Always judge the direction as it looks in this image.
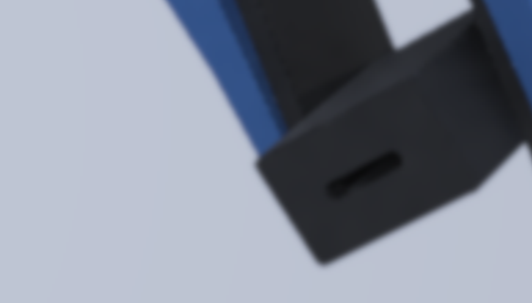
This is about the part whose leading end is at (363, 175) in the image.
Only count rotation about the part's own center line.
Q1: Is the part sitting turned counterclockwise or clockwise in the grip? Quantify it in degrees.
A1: 12° counterclockwise
